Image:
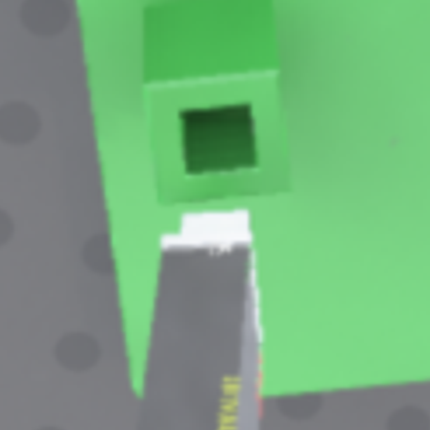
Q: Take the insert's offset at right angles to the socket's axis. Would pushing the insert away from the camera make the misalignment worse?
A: Yes

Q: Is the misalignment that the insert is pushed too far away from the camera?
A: Yes

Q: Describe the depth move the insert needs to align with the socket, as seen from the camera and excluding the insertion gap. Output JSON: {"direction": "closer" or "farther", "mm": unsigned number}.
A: {"direction": "closer", "mm": 9}

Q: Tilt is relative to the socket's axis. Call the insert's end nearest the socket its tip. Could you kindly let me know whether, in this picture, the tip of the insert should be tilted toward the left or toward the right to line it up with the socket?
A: The tip should be tilted toward the left.

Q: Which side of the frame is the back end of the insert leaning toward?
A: Left
